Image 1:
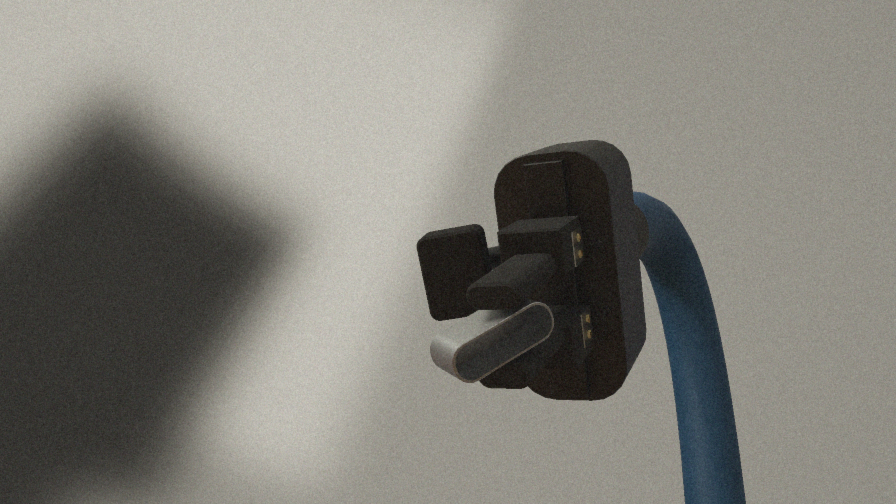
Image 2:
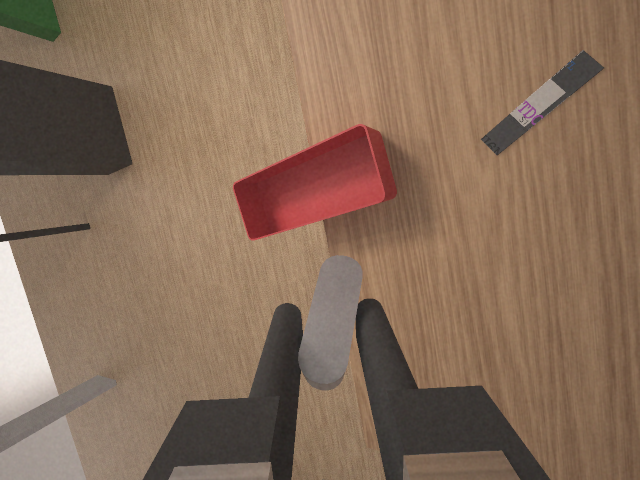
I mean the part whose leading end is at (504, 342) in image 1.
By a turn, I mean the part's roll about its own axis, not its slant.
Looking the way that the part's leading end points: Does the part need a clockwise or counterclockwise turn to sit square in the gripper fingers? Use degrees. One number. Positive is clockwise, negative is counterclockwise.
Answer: -16
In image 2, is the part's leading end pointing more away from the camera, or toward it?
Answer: away
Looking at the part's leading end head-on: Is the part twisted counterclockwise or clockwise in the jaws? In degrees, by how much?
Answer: 16° counterclockwise
